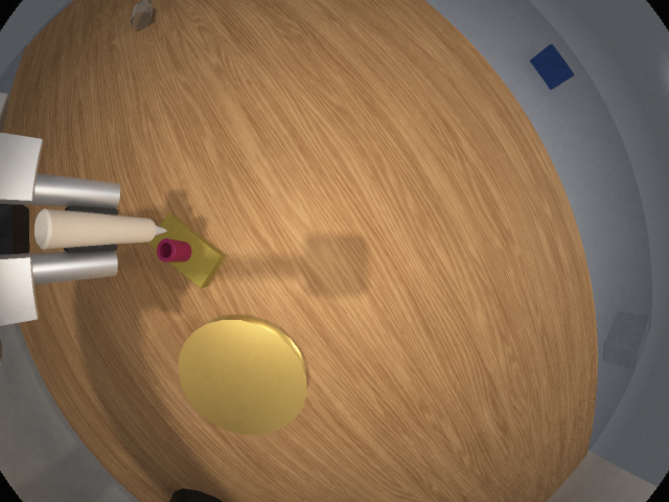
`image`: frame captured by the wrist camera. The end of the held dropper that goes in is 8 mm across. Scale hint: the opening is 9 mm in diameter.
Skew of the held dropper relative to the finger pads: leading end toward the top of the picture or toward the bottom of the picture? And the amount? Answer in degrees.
0°
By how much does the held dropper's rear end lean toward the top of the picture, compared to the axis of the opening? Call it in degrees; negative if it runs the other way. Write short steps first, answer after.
Leading end at (165, 230)
50 mm back along its center line: (110, 229)
If it were straight, that would be at (111, 217)
The difference has a component of 11.7 px toward the bottom of the picture
At about 2.42 px/mm, that's 11.7 / 2.42 = 4.8 mm
Its rear end leans asin(4.8 / 50) = 6° that way, so its leading end points toward the top of the picture
So: -6
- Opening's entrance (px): (165, 250)
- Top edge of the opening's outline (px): (166, 242)
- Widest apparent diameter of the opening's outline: 15 px
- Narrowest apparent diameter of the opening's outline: 12 px
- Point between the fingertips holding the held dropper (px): (113, 229)
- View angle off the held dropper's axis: 31°
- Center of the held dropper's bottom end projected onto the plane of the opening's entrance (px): (165, 230)
